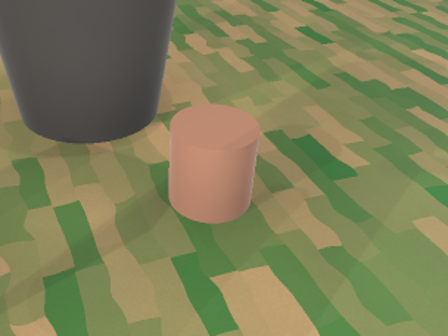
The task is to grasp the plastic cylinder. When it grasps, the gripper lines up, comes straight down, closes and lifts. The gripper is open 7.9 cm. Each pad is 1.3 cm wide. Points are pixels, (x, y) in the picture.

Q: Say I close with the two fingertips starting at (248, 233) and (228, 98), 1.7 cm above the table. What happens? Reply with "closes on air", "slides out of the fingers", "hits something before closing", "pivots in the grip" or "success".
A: success
